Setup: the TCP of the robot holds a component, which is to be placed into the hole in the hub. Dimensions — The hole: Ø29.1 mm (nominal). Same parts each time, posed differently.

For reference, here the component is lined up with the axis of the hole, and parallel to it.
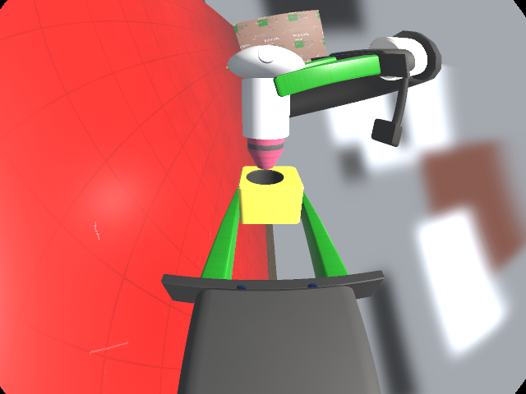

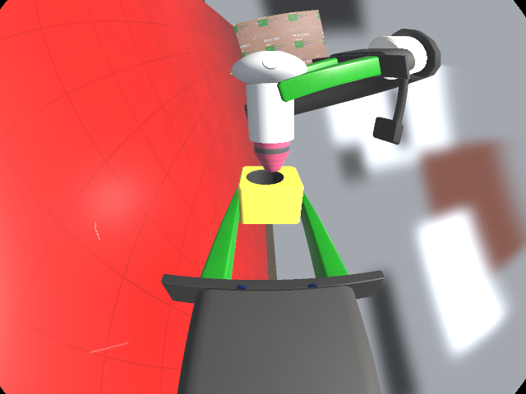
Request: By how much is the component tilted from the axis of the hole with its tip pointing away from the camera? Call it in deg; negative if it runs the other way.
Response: 0.5
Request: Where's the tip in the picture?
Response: (272, 168)
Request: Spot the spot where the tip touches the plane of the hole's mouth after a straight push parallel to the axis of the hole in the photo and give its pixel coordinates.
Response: (272, 175)

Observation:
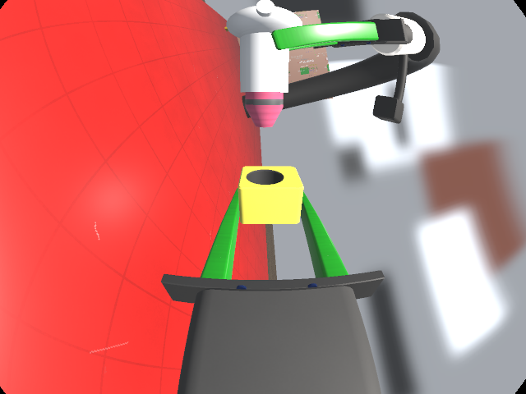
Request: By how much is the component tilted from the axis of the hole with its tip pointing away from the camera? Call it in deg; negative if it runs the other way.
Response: 0.0
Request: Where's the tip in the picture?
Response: (264, 126)
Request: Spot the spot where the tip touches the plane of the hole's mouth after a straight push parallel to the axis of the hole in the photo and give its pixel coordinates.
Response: (263, 175)
